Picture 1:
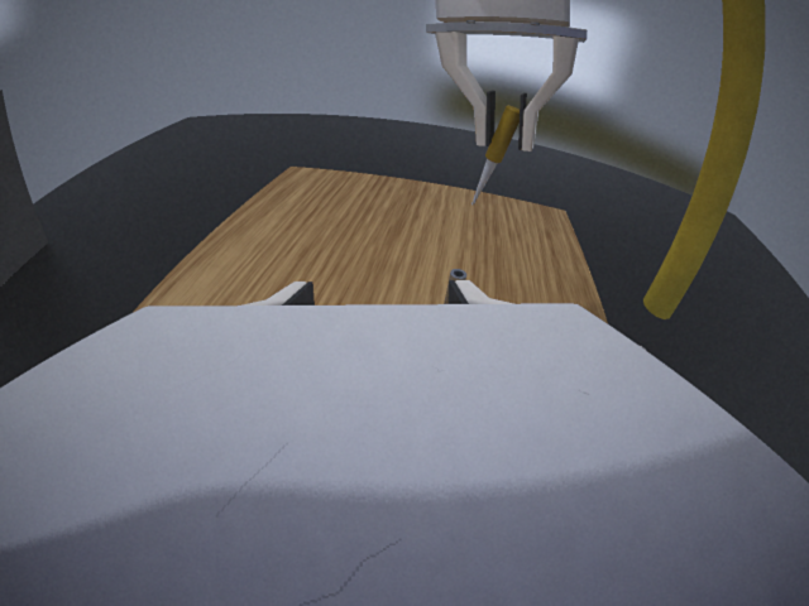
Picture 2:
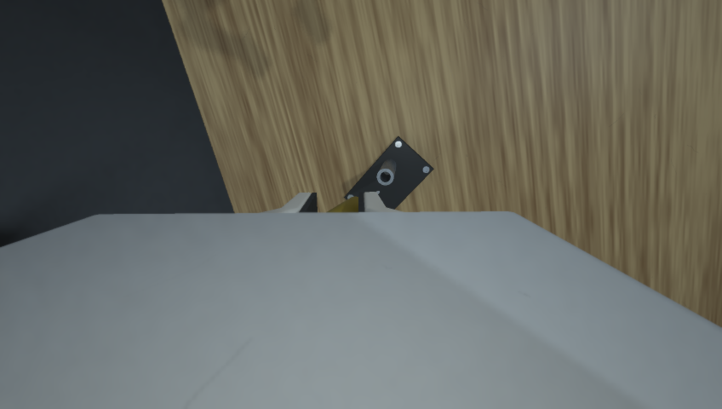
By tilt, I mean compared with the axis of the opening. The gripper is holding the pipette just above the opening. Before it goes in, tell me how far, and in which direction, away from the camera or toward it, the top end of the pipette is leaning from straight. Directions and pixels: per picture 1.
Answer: 2 degrees, toward the camera

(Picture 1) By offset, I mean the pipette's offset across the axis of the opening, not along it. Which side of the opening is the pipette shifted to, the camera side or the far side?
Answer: The camera side, 2 mm.

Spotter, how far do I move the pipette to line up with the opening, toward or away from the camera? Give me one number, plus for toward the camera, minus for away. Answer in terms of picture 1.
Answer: -2 mm

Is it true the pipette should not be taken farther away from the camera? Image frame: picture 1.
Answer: No

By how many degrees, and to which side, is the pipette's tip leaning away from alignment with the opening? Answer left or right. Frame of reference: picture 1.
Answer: 11 degrees, left

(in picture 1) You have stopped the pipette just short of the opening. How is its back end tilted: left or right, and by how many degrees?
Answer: Right, 11°

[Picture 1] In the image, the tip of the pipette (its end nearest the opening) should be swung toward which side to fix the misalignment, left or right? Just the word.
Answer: right
